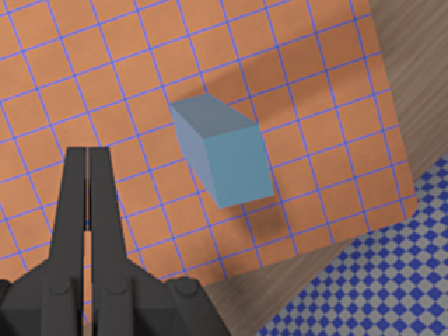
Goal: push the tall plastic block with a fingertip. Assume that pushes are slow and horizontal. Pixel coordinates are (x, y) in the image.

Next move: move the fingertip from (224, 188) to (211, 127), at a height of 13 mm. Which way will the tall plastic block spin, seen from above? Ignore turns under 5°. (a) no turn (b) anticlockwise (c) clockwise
b
